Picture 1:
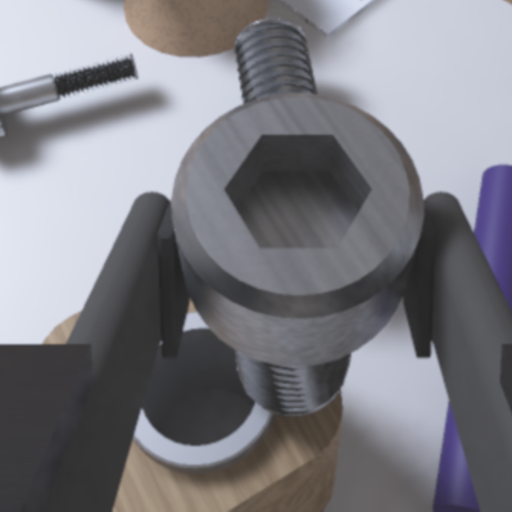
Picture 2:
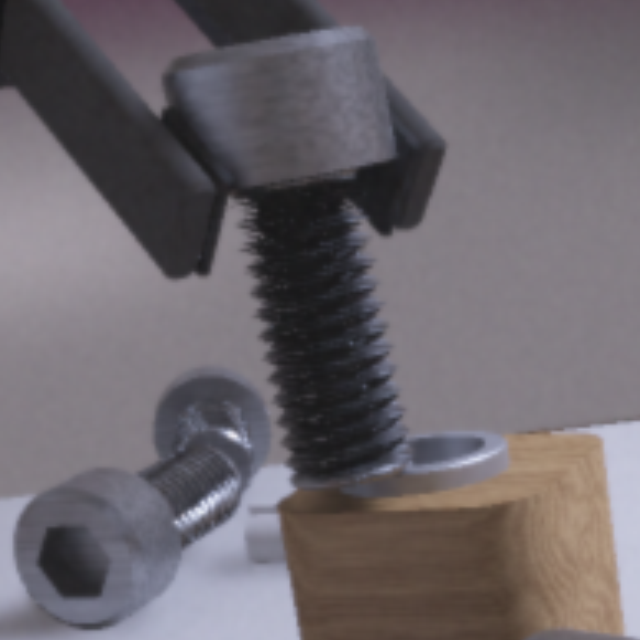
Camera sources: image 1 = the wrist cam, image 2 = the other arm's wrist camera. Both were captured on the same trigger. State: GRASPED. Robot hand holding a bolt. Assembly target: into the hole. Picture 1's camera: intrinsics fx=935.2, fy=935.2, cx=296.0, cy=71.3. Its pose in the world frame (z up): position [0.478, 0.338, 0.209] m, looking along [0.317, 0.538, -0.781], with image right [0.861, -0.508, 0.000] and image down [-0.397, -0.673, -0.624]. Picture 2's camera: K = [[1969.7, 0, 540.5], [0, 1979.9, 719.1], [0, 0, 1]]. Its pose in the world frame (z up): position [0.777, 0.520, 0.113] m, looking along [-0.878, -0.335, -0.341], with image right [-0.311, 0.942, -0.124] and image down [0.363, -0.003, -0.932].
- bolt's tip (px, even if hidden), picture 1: (292, 361)
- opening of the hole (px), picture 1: (199, 384)
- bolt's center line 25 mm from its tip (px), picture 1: (294, 307)
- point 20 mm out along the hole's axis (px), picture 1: (188, 338)
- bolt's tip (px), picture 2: (352, 474)
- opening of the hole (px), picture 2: (420, 451)
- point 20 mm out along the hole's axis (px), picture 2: (402, 324)
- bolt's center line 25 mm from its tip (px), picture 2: (319, 309)
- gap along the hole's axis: 0.0006 m
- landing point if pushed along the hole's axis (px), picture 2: (353, 478)
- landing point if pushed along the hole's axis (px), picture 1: (292, 363)
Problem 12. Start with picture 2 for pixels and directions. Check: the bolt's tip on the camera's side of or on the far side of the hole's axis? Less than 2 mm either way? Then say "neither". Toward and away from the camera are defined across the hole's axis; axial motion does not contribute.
camera's side
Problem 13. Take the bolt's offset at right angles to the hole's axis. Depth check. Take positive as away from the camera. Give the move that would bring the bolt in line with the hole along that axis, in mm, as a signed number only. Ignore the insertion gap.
+12.4
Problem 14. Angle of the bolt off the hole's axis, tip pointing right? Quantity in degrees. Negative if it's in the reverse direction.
2
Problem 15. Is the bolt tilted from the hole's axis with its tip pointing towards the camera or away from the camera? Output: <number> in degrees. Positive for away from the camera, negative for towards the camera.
-2
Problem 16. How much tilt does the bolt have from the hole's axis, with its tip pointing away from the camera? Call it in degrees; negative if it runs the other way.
-2
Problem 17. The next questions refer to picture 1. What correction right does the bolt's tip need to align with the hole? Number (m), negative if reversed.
-0.0165
